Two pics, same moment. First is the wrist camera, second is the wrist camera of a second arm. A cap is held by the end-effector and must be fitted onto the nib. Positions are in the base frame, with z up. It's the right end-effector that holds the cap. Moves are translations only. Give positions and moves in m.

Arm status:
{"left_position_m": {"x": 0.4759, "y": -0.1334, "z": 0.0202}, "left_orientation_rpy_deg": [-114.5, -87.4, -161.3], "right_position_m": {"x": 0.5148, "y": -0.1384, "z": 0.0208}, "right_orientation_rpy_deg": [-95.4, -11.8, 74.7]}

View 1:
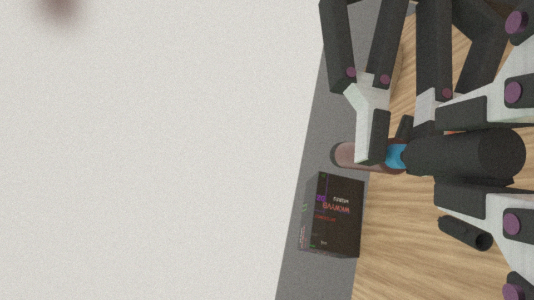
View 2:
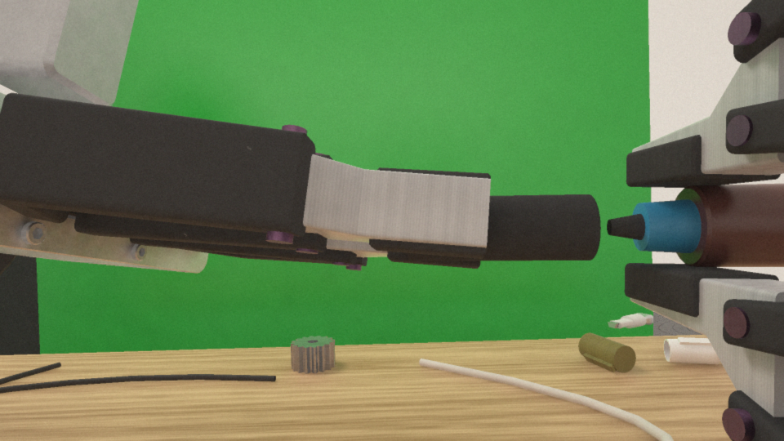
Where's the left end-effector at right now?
{"x": 0.4759, "y": -0.1334, "z": 0.0202}
